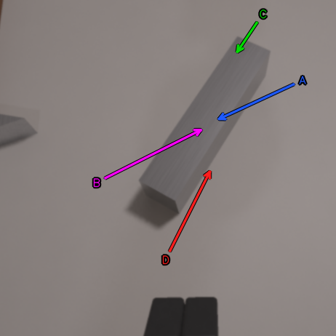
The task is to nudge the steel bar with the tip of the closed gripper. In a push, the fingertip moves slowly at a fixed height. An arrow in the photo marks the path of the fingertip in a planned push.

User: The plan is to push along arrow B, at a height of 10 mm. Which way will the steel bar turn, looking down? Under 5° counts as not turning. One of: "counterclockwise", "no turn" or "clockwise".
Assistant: counterclockwise
